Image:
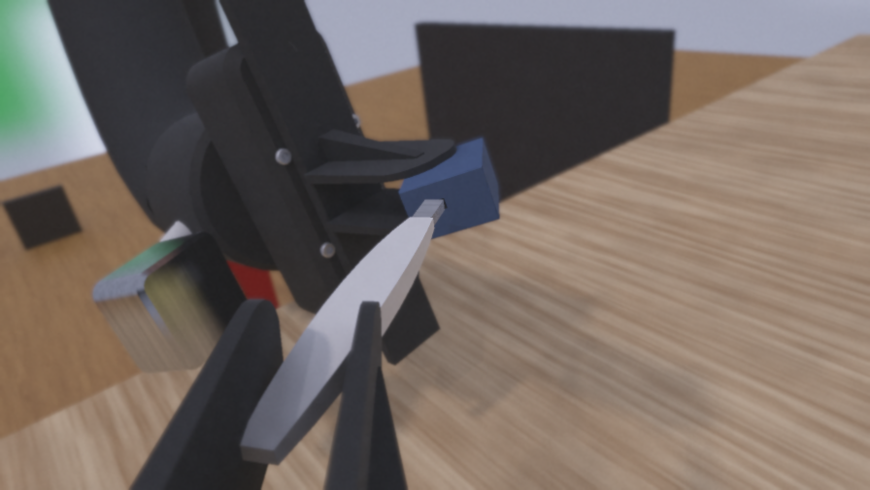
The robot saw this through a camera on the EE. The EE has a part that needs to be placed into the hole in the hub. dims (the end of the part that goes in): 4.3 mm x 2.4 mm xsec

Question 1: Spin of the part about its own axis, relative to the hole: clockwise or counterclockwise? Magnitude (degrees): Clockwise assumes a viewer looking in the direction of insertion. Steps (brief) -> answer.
Across its tip, its midline runs from [425, 204] to [444, 204]
Matched to the hole, that would run from [426, 206] to [443, 202]
So it's rolled about 14° clockwise
=> clockwise, 14°
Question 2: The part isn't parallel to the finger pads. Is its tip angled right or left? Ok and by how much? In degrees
right, 17°
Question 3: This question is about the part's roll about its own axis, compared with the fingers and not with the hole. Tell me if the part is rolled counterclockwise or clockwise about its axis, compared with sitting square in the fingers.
counterclockwise
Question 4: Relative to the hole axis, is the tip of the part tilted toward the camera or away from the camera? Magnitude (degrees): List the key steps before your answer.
Tip at [435, 204]
50 mm back along its center line: [341, 336]
If it were straight, that would be at [406, 328]
The difference has a component of 26.8 px away from the camera
At about 5.68 px/mm, that's 26.8 / 5.68 = 4.7 mm
Its rear end leans asin(4.7 / 50) = 5° that way, so its tip points toward the camera
=> toward, 5°
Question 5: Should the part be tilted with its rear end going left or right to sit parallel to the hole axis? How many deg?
right, 11°
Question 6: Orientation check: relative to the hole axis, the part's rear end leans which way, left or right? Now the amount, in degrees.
left, 11°
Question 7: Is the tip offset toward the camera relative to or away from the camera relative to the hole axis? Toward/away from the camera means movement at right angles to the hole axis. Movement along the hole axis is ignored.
toward
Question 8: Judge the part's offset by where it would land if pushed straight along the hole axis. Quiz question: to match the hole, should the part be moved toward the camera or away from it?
Away from it
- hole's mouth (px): [436, 205]
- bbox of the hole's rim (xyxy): [425, 197, 447, 213]
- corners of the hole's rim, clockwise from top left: [425, 203], [443, 197], [447, 208], [429, 213]
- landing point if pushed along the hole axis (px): [438, 190]
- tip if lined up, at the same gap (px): [433, 220]
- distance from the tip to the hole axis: 4.0 mm
